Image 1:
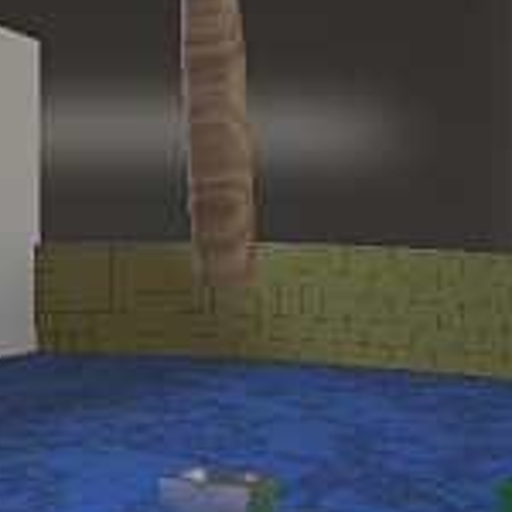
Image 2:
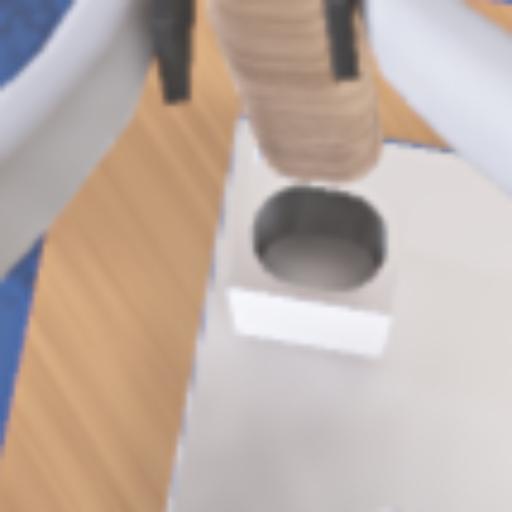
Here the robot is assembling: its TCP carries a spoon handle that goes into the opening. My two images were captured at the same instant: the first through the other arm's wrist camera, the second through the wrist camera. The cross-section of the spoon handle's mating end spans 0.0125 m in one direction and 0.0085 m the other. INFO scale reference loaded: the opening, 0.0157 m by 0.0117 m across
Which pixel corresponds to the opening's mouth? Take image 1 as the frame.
[218, 475]

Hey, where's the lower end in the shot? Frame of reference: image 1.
[226, 288]

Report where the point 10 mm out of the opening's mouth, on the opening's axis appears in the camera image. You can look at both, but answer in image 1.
[219, 426]

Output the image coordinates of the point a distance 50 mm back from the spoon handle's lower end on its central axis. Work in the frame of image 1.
[211, 43]

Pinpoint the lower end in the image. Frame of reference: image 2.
[322, 148]

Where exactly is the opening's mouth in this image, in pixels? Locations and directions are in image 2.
[319, 238]

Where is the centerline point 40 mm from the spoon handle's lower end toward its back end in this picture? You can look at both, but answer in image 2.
[293, 40]

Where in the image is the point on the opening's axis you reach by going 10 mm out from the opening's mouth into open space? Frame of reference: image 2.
[320, 224]

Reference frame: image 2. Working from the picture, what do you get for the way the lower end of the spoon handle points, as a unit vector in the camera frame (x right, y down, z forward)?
[0.09, 0.31, 0.95]

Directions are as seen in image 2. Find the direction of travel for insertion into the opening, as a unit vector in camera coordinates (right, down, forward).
[0.02, 0.27, 0.96]

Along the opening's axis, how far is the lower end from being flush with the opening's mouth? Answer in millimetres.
37 mm

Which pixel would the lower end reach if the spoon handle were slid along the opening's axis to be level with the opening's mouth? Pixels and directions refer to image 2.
[320, 209]

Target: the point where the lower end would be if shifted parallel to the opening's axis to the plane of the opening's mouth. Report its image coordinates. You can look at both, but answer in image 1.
[223, 472]

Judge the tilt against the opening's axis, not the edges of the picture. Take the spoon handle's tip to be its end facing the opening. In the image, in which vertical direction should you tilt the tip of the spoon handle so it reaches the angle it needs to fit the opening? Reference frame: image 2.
Up

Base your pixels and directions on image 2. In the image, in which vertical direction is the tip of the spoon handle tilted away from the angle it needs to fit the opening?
Down

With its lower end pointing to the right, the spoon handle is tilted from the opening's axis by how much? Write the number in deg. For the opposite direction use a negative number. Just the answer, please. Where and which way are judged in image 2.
+4

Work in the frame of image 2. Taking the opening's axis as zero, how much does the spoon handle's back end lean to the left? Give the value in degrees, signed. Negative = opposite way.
+4

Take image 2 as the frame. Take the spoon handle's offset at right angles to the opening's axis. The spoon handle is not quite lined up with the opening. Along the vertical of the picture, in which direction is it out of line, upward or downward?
Upward

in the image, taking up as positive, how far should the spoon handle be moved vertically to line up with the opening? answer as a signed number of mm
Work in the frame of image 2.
-3 mm

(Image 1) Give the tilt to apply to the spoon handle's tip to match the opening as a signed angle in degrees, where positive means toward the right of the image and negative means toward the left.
-3°

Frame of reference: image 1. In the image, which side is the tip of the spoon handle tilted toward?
Right
